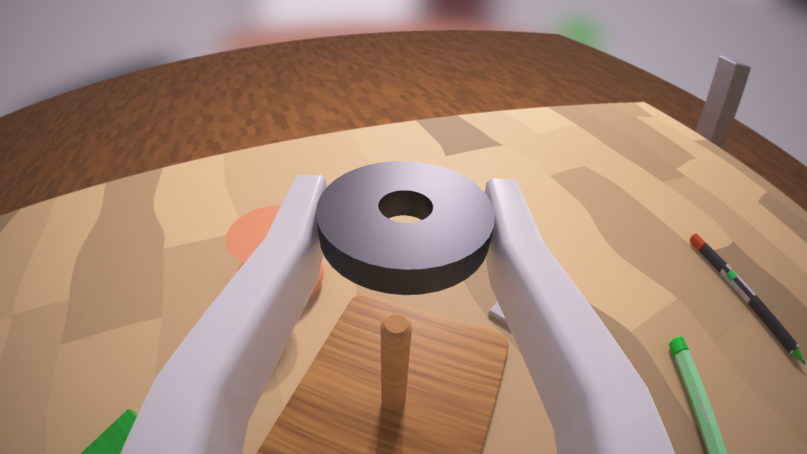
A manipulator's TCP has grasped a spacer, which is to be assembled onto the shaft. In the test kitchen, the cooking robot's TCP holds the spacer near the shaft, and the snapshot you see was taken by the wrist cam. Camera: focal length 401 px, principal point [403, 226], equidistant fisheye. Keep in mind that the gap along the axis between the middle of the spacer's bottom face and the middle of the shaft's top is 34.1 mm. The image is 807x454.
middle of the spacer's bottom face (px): [404, 231]
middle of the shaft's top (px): [396, 323]
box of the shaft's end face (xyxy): [384, 314, 408, 332]
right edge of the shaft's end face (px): [408, 323]
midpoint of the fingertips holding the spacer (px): [405, 201]
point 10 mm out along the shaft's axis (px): [397, 302]
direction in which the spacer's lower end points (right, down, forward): [-0.03, 0.78, 0.63]
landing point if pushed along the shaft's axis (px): [400, 316]
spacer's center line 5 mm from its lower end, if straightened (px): [405, 215]
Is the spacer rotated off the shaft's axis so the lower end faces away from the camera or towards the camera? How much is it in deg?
away, 1°
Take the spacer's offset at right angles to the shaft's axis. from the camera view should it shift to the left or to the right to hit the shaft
to the left
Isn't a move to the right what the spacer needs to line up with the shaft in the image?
No
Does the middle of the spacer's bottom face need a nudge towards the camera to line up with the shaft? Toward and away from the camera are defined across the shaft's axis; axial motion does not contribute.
yes
